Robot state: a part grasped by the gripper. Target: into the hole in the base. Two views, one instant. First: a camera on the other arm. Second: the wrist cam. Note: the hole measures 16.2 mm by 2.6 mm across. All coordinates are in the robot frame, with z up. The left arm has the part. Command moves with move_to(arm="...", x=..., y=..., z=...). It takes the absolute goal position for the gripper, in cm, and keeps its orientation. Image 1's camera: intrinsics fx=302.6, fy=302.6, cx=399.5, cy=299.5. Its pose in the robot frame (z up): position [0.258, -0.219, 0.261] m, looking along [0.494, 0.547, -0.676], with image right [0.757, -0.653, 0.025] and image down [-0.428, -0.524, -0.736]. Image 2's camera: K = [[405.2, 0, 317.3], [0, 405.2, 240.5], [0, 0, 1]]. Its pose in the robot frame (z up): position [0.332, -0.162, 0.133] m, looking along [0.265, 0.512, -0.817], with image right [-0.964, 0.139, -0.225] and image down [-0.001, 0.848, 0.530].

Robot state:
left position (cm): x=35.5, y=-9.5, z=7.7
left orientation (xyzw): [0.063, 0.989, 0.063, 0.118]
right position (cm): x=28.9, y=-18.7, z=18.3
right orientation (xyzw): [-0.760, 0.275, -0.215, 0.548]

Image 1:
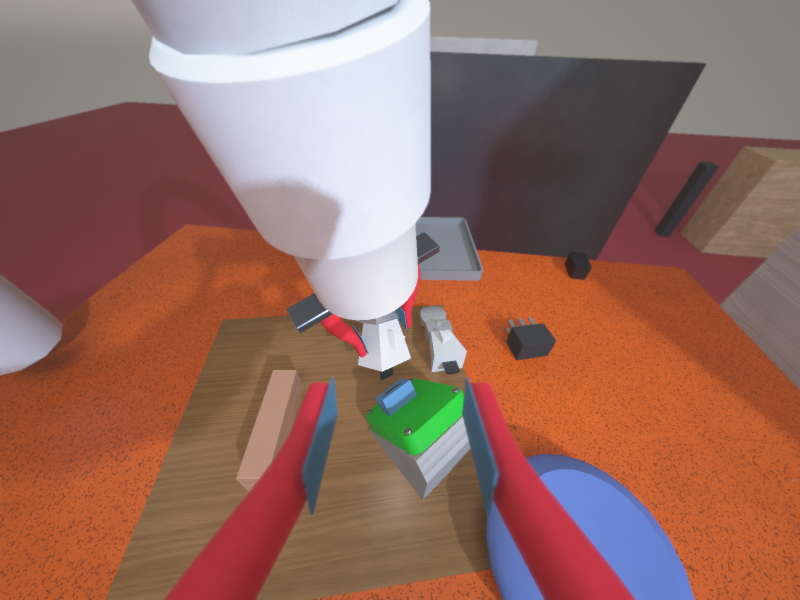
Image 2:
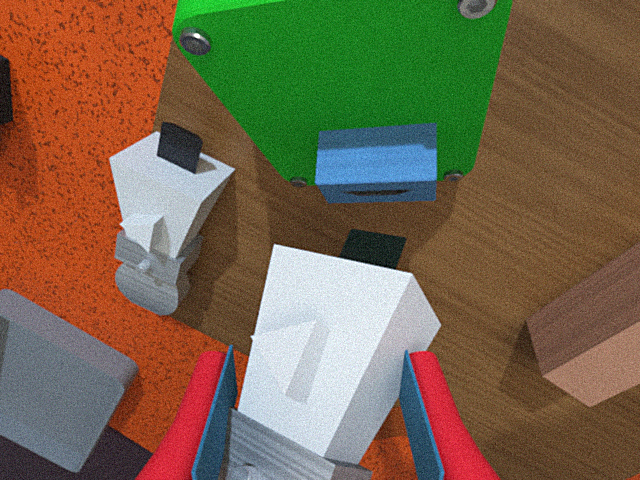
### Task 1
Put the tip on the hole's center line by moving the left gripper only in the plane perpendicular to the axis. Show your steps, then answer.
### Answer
Now at x=35.5, y=-9.5, z=7.7
Move by x=0.1, y=0.1, z=-0.1
x: 35.5 + 0.1 = 35.6
y: -9.5 + 0.1 = -9.4
z: 7.7 - 0.1 = 7.6
So: move_to(arm="left", x=35.6, y=-9.4, z=7.6)
